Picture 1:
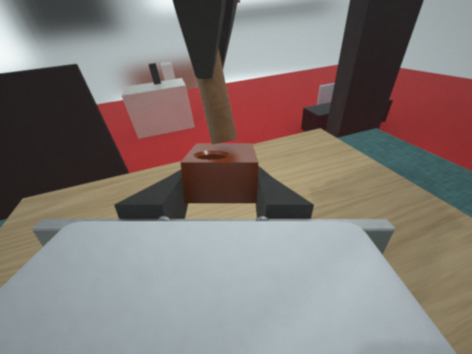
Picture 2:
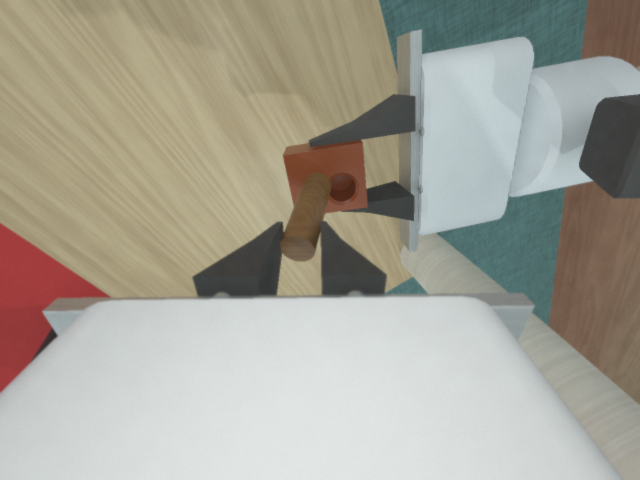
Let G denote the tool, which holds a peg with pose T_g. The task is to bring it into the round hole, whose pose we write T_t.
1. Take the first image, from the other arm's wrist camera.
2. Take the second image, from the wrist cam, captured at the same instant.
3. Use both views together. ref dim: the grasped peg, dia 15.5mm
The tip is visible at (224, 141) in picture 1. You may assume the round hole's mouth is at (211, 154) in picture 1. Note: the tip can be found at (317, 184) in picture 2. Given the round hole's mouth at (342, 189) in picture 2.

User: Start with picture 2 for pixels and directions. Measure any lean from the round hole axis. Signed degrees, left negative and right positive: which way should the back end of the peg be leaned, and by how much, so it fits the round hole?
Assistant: +12°
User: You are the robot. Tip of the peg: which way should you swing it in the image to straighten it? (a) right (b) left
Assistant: b
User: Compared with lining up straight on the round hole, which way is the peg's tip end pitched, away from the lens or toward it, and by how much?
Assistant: Toward the lens, 13°
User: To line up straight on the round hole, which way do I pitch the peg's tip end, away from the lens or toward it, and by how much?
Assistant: Away from the lens, 13°
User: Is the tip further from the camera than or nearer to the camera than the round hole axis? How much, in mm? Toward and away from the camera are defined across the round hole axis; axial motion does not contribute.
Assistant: nearer, 6.1 mm
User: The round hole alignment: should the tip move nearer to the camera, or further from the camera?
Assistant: further
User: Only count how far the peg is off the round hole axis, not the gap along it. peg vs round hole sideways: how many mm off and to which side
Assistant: 13.3 mm, left
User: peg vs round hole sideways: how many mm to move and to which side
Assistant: 13.3 mm, right
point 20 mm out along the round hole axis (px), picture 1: (209, 116)
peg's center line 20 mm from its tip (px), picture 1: (217, 107)
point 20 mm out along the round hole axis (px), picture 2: (345, 203)
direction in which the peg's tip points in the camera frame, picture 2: [0.17, -0.69, 0.71]
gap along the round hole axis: 4.4 mm
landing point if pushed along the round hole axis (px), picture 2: (317, 182)
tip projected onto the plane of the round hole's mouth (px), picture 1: (224, 148)
